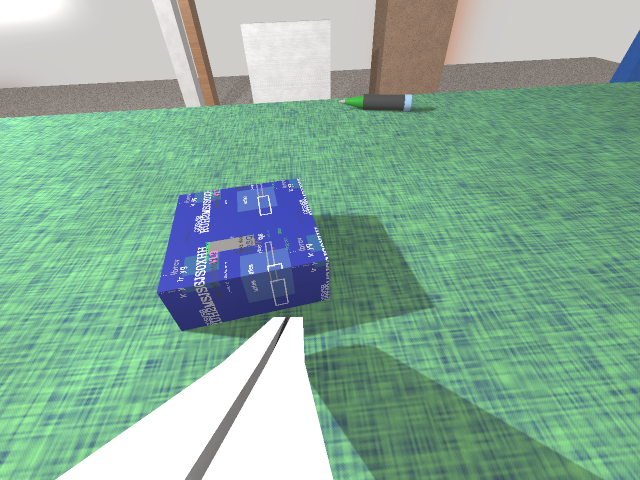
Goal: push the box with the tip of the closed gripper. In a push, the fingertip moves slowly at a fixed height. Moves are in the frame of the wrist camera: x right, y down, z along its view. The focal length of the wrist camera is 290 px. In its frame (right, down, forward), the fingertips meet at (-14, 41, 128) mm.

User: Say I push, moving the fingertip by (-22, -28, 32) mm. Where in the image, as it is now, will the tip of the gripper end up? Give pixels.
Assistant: (255, 264)

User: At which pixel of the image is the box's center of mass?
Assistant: (248, 243)

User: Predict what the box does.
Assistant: It slides along with almost no turn.
